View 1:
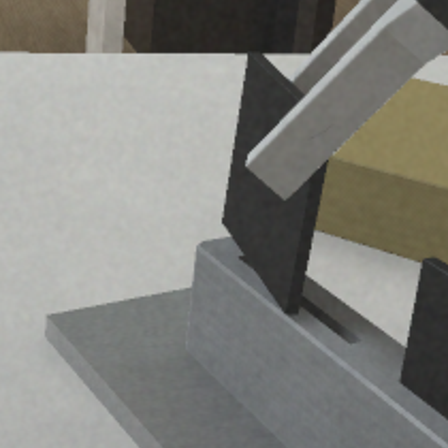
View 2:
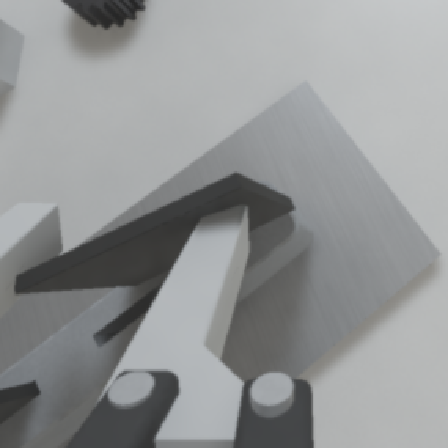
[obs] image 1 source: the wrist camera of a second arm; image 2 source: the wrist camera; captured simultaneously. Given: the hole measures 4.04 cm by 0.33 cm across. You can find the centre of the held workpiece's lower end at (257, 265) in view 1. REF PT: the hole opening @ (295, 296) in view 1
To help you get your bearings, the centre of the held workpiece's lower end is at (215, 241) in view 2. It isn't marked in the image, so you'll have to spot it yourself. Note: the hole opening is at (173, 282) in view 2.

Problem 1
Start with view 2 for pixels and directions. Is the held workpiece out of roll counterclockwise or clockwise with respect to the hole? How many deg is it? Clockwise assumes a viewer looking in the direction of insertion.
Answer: 13° clockwise
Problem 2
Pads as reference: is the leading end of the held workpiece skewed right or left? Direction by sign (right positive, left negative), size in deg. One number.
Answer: 6
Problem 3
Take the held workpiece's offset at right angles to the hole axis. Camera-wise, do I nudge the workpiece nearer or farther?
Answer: farther
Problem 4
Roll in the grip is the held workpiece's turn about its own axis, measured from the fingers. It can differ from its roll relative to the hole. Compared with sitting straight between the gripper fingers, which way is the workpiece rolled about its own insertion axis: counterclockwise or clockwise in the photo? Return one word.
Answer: counterclockwise
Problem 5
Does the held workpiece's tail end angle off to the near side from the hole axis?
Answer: No
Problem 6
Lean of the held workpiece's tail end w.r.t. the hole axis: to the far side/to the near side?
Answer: Far side
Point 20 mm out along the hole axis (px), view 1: (308, 210)
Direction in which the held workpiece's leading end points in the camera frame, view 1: [-0.10, 0.91, 0.41]
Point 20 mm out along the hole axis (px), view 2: (137, 281)
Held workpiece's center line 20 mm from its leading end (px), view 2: (181, 237)
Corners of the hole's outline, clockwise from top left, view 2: (92, 335), (242, 220), (250, 231), (98, 348)
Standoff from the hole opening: 1 mm
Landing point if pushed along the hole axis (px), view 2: (216, 241)
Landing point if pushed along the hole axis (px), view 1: (256, 271)
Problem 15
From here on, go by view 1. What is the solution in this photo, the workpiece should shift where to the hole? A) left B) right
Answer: B
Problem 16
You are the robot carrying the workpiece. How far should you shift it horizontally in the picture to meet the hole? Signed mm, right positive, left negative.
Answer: +9 mm
